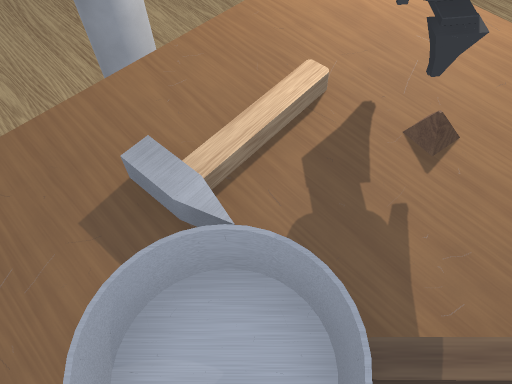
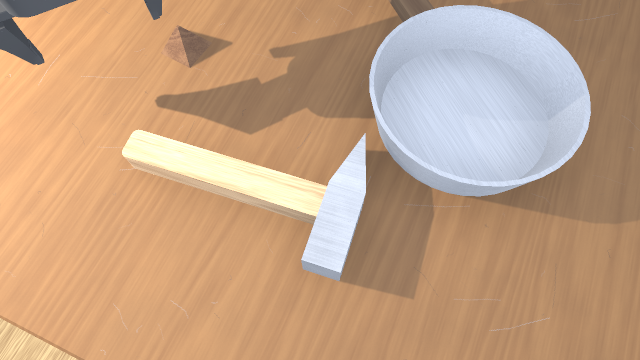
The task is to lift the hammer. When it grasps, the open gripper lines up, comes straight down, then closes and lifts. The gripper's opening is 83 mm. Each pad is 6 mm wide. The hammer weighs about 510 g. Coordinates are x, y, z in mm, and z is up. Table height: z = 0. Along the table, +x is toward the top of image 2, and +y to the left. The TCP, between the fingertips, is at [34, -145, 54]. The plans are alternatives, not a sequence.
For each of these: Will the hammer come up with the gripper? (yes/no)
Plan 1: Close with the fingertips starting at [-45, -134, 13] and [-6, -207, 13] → no
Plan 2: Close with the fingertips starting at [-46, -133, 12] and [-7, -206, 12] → no
